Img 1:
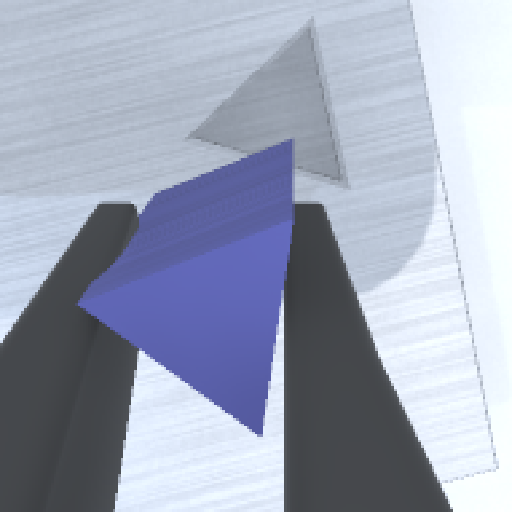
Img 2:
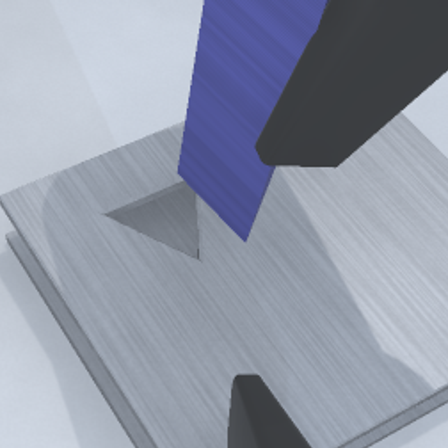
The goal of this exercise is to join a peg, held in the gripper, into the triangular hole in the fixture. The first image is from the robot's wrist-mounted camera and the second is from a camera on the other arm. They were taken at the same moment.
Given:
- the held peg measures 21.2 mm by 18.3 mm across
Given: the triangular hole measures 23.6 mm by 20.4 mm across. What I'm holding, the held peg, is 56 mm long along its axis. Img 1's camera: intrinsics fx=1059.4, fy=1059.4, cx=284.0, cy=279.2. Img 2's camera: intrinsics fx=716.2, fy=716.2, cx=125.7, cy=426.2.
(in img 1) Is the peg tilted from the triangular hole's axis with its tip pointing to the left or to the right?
right
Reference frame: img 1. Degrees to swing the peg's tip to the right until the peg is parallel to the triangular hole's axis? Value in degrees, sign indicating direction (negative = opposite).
-5
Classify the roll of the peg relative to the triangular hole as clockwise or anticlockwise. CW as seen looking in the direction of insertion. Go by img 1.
clockwise
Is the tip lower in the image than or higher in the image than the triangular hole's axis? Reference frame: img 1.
lower
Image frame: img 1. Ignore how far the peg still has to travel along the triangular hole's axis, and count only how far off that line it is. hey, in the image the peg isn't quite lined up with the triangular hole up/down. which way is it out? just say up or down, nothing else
down
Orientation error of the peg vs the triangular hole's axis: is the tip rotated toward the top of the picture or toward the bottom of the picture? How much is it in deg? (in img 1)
down, 1 degree
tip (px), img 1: [239, 205]
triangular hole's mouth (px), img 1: [282, 117]
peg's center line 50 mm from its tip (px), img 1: [215, 302]
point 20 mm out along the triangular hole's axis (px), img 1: [295, 134]
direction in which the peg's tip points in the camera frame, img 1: [0.01, -0.25, 0.97]
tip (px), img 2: [233, 192]
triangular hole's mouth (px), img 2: [166, 212]
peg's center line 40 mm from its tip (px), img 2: [280, 20]
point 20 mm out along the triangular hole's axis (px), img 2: [173, 140]
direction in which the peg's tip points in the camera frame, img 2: [-0.04, 0.34, 0.94]
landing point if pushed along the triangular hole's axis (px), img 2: [226, 226]
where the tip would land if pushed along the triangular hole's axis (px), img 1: [236, 192]
